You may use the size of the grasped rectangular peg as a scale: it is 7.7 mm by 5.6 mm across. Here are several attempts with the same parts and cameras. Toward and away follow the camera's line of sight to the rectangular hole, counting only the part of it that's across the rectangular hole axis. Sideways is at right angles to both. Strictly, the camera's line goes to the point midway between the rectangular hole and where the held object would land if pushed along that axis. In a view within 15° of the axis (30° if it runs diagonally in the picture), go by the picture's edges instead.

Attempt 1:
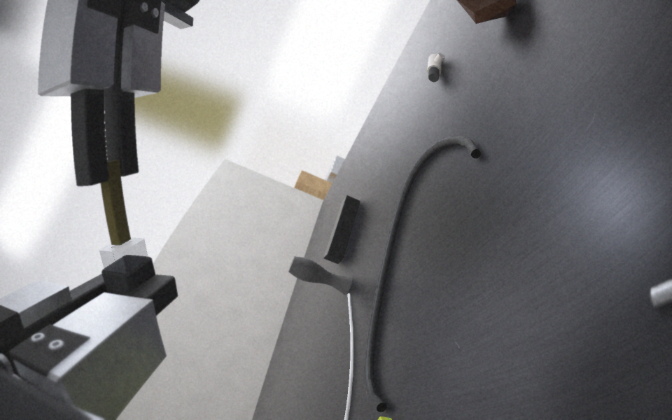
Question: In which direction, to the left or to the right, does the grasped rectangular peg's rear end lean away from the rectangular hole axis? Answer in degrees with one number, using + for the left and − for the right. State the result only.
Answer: 0
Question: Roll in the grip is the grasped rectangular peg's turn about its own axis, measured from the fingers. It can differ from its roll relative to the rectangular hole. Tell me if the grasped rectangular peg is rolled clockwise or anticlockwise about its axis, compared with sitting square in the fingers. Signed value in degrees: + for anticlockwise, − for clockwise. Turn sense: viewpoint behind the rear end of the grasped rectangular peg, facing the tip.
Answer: 0
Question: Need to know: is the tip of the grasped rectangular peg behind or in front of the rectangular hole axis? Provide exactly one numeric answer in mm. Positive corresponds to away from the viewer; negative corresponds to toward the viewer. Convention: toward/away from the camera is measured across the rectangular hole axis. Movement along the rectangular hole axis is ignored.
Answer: 0.0
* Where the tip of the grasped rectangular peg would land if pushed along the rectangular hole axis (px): (121, 244)
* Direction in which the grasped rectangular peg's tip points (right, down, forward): [0.01, 0.97, 0.25]
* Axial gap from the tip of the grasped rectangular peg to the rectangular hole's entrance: 1.0 mm

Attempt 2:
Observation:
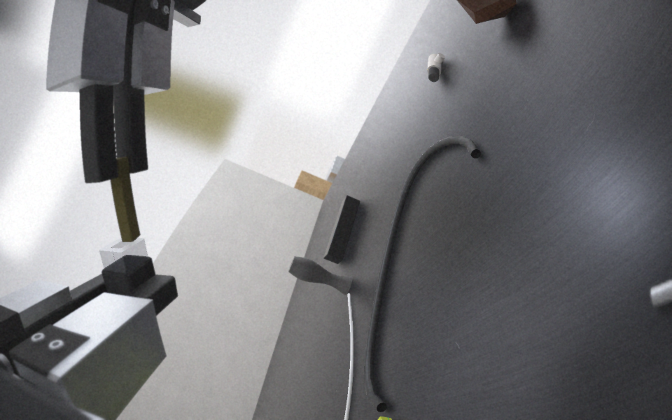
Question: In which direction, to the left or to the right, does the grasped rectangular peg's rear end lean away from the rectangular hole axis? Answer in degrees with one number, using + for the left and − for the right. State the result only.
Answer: 1
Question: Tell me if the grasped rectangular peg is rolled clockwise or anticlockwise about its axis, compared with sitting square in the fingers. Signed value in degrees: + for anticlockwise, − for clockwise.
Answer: 11
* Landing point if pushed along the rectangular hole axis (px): (132, 242)
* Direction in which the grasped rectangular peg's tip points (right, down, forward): [0.01, 0.96, 0.29]
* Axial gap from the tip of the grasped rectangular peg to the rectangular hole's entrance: 1.7 mm
